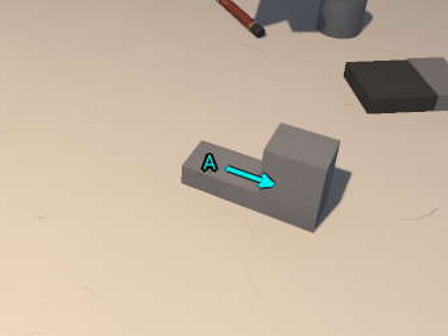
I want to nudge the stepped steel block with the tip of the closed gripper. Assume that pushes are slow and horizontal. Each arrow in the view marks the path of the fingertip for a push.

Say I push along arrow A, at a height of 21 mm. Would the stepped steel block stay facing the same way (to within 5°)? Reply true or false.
false
